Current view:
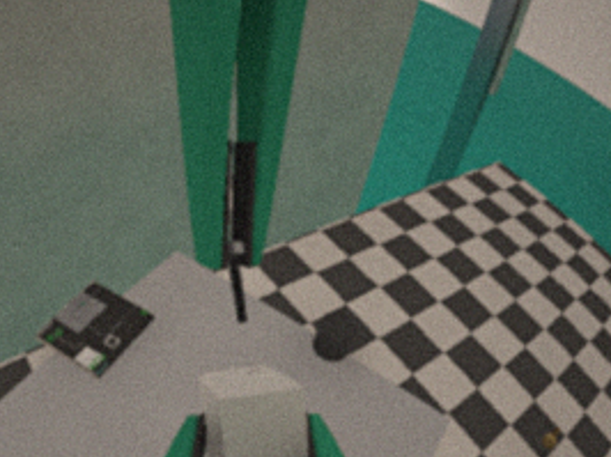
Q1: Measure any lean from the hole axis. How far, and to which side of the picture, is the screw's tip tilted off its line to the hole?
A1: 4° to the right

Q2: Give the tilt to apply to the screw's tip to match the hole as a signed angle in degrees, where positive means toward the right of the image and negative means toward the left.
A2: -4°

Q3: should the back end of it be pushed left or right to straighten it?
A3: right

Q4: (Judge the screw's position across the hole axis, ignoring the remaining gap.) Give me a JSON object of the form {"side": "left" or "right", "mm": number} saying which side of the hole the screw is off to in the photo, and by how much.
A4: {"side": "left", "mm": 1.8}

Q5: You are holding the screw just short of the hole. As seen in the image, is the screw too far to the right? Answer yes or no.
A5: No

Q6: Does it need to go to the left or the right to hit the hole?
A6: right
